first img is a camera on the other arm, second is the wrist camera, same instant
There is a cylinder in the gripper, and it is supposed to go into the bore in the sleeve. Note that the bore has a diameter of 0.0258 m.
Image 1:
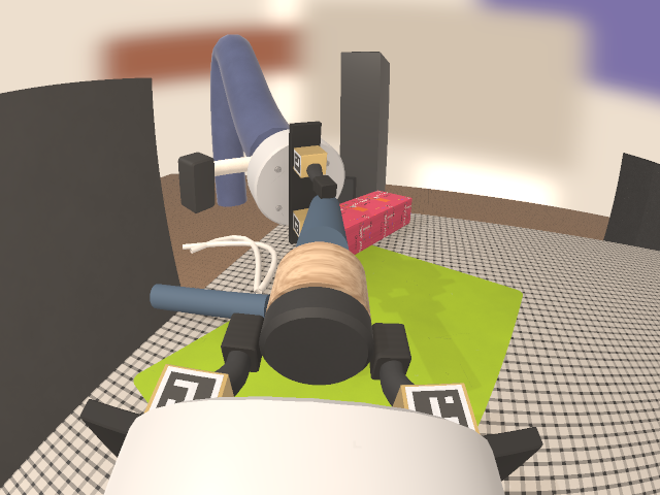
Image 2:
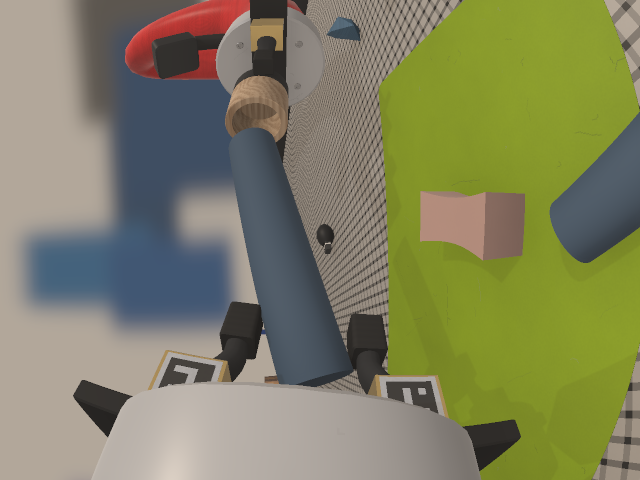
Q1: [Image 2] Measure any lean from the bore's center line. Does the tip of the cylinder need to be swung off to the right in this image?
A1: Yes.
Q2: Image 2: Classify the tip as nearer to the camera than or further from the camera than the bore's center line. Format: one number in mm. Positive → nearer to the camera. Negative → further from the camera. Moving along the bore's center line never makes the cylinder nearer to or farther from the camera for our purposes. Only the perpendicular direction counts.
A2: +0.2
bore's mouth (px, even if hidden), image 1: (320, 280)
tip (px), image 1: (322, 252)
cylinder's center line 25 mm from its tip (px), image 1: (323, 236)
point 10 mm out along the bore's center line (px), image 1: (321, 265)
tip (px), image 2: (252, 146)
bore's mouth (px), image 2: (256, 123)
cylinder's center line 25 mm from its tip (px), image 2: (260, 182)
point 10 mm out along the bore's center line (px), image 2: (254, 135)
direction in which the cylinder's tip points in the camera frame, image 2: [-0.29, -0.80, 0.52]
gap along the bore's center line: 19.7 mm
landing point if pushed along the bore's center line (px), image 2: (255, 123)
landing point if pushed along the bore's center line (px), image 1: (320, 279)
